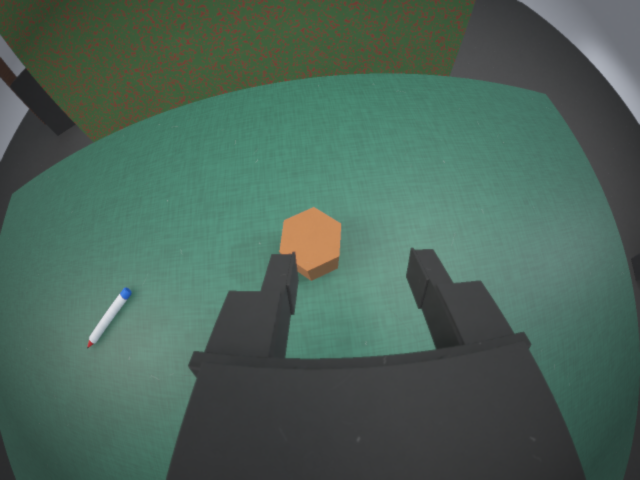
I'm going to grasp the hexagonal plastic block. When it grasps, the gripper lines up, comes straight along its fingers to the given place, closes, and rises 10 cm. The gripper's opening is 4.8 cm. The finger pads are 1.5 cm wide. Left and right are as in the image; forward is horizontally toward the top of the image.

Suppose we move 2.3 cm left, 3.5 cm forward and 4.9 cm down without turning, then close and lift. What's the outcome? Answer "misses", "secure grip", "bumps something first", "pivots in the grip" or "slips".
secure grip
